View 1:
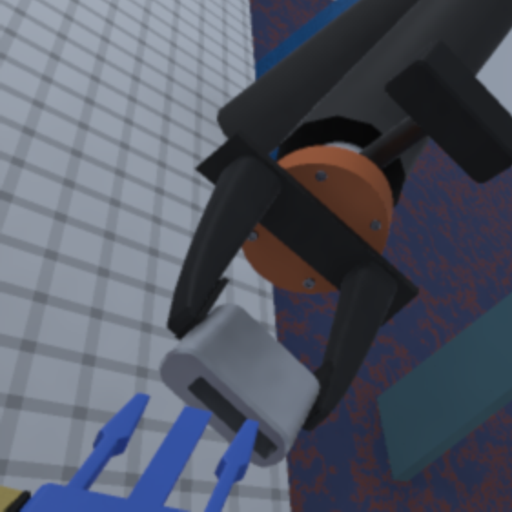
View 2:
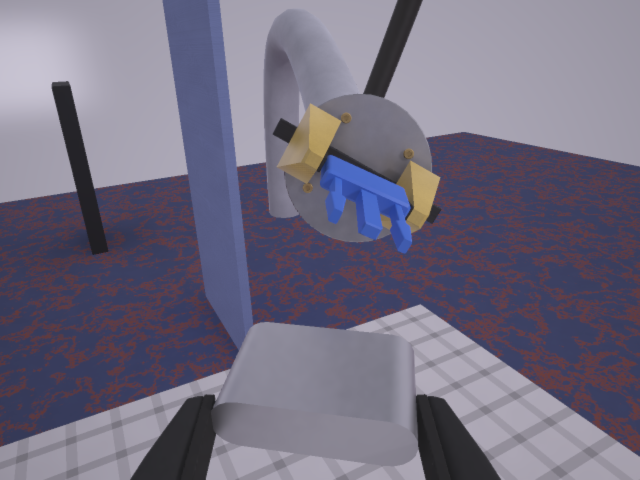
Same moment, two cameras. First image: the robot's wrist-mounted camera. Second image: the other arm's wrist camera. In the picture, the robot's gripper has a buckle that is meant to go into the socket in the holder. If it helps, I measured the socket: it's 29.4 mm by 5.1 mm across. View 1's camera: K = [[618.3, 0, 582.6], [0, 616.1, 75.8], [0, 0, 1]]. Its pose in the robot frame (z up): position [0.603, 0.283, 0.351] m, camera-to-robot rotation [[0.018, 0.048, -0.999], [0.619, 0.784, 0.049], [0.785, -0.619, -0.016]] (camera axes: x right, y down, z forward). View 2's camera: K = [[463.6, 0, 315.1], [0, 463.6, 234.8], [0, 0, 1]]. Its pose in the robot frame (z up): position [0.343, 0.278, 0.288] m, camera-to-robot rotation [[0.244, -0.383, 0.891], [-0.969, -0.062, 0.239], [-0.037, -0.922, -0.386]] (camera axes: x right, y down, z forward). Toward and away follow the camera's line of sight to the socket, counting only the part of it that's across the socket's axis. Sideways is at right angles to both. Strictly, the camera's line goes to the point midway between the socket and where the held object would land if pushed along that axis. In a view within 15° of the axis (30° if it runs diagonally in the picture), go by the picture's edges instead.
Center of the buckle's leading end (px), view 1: (195, 416)
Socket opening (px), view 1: (233, 418)
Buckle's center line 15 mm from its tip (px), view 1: (165, 468)
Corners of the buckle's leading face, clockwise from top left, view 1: (136, 392), (259, 422), (252, 439), (128, 410)
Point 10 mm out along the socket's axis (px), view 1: (215, 442)
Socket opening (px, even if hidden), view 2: (315, 343)
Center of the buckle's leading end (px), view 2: (370, 231)
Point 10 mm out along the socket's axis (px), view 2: (321, 320)
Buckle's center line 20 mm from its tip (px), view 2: (366, 204)
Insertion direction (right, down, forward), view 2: [-0.16, 0.44, -0.88]
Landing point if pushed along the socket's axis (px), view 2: (363, 288)
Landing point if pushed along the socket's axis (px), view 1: (254, 344)
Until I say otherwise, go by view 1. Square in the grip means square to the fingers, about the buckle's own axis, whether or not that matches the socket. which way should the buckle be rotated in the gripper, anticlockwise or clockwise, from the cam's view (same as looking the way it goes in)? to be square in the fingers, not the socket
anticlockwise
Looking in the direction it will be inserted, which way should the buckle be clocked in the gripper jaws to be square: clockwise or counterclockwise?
Counterclockwise
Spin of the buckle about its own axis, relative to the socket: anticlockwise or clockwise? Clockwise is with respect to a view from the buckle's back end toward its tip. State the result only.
Anticlockwise
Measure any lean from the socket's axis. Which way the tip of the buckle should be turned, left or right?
It should be turned to the right.
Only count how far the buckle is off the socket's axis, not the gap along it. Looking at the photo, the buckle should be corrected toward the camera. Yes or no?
No
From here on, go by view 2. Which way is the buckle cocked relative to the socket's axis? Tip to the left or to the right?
Right
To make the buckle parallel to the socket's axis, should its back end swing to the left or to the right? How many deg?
6.9° right
